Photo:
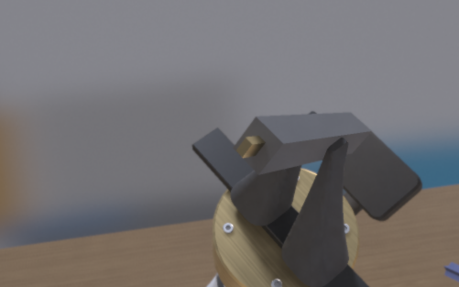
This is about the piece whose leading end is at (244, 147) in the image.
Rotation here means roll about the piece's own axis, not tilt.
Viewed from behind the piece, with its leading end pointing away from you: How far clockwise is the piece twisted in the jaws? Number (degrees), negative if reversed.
0
